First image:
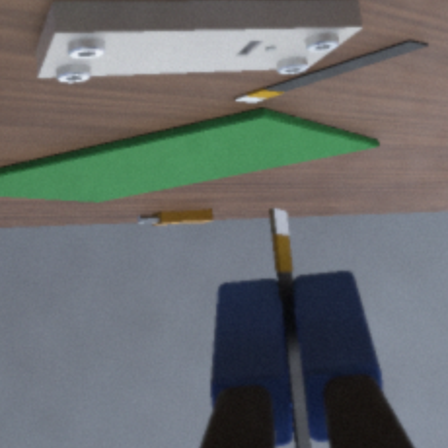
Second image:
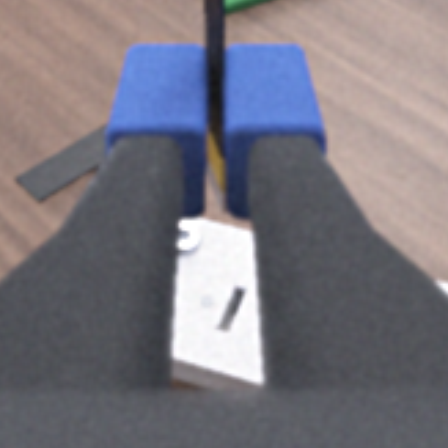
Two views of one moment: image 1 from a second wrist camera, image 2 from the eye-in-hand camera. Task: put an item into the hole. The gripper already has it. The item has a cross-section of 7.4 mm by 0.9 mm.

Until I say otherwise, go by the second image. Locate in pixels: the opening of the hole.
x=232, y=308

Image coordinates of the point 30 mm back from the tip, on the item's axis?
x=214, y=19

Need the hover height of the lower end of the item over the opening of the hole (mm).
29.1 mm

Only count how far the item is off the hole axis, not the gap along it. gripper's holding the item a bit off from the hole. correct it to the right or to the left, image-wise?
to the right

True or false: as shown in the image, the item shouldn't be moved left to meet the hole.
True

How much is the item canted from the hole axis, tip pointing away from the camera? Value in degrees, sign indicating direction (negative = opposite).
1

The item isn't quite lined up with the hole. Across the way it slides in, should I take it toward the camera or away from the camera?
away

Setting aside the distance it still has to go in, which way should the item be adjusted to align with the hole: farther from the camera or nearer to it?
Farther

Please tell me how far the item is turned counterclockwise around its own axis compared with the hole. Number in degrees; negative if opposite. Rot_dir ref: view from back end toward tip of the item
36

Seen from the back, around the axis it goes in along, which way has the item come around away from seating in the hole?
Counterclockwise

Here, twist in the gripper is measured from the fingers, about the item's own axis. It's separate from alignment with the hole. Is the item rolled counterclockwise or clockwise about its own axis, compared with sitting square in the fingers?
counterclockwise

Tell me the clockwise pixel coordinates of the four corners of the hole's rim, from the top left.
x=235, y=286, x=246, y=289, x=228, y=332, x=216, y=328

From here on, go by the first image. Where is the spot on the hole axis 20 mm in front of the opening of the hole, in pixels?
x=263, y=160

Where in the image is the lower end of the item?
x=277, y=210

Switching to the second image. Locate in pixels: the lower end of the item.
x=217, y=192

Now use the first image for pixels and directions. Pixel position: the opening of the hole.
x=249, y=48

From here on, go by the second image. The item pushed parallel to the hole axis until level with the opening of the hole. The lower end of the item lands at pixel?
x=223, y=327

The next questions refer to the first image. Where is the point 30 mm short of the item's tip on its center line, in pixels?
x=298, y=402

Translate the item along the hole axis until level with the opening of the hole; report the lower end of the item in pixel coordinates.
x=256, y=42

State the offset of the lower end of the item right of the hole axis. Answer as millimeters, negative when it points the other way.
1.3

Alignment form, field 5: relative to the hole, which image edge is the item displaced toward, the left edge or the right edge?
Right edge
